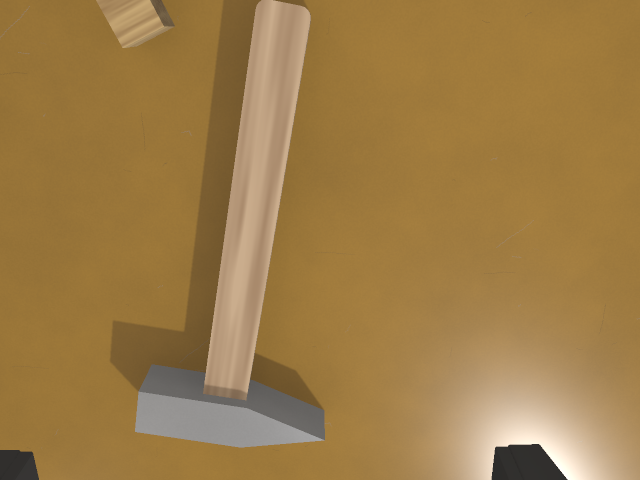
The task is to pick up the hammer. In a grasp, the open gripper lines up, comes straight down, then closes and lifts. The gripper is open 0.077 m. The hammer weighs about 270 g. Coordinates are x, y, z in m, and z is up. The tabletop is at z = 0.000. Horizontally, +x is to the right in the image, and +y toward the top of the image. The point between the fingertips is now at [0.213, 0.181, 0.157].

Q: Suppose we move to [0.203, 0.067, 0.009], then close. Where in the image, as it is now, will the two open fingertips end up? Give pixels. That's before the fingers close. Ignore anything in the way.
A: [199, 441] and [360, 440]

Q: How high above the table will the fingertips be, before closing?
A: 0.009 m

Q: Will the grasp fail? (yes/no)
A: yes

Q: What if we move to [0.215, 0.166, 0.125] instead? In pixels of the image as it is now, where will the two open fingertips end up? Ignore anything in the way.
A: [123, 428] and [457, 424]
